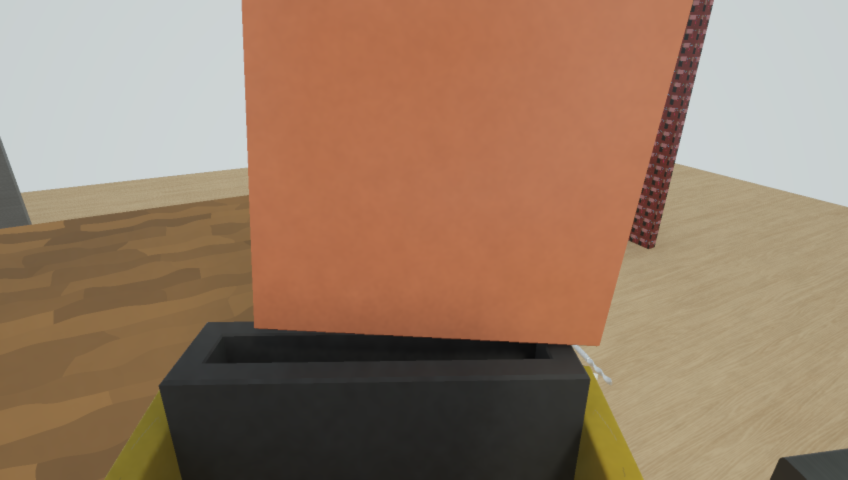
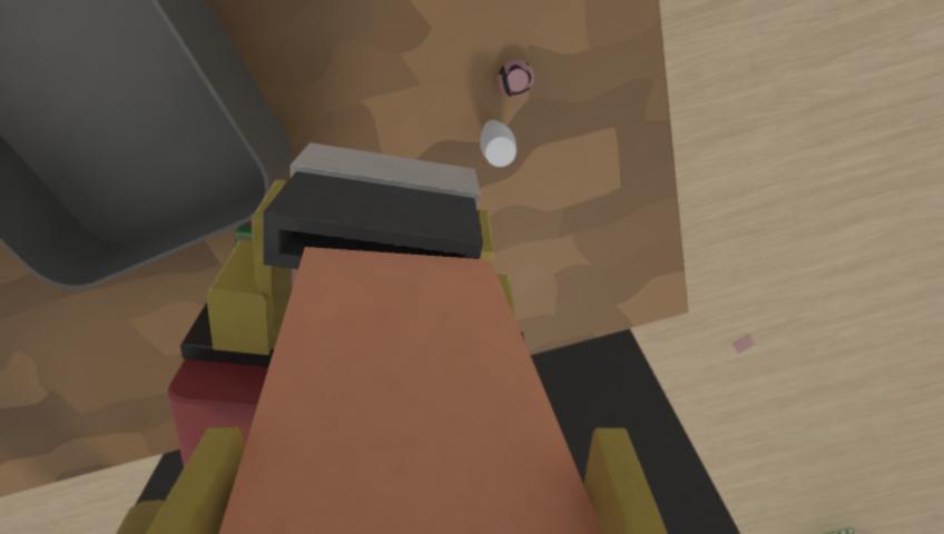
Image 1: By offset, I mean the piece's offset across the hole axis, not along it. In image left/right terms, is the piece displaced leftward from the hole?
No
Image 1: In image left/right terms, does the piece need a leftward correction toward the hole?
Yes
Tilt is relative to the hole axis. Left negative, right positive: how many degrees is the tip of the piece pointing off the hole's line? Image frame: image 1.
-5°
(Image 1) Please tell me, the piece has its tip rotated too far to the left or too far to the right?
Too far to the left.
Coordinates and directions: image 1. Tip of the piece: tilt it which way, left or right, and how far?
5° to the right
